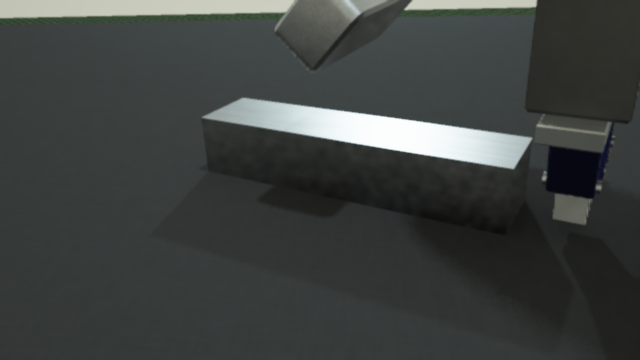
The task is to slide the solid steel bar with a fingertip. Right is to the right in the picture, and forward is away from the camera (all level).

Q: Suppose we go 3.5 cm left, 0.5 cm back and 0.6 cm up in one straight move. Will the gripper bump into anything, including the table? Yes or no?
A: Yes
